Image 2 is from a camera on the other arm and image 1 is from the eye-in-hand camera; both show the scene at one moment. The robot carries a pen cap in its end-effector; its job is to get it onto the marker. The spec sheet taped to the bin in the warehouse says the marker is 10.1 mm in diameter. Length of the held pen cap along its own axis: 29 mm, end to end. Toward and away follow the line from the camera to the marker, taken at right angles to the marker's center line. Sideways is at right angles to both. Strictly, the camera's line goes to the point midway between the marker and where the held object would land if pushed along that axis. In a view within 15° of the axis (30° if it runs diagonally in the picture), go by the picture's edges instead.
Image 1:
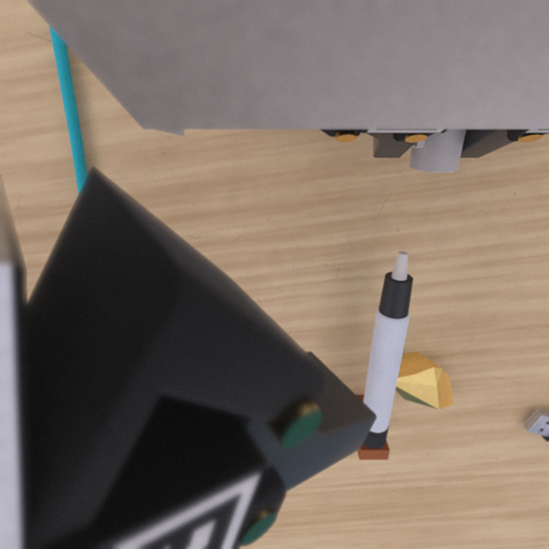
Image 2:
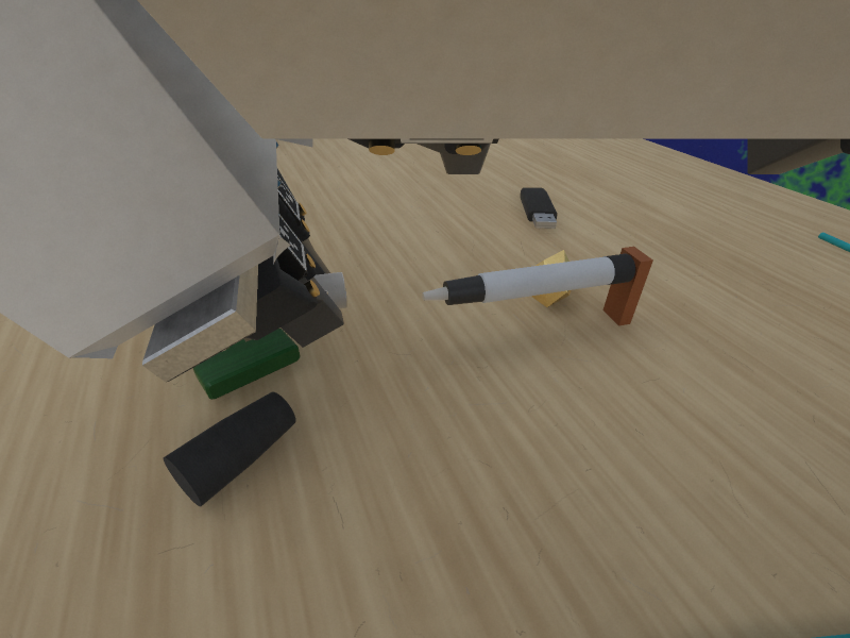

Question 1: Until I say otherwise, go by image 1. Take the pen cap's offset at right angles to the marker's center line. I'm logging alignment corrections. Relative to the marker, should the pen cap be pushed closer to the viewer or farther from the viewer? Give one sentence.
It should be pushed farther from the viewer.
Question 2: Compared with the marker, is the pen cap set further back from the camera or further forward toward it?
Further forward
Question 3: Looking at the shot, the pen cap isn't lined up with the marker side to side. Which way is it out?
Right
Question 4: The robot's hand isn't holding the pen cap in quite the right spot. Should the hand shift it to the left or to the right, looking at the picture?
It should shift it to the left.
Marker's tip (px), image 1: (403, 252)
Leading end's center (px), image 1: (432, 168)
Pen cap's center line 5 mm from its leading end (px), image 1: (436, 149)
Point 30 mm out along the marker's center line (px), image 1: (419, 156)
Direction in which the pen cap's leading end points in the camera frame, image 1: [0.00, 0.90, 0.44]
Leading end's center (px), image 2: (344, 289)
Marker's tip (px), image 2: (423, 296)
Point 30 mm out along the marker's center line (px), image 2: (340, 308)
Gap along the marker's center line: 28 mm
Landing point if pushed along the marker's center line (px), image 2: (422, 279)
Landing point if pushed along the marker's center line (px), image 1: (415, 260)
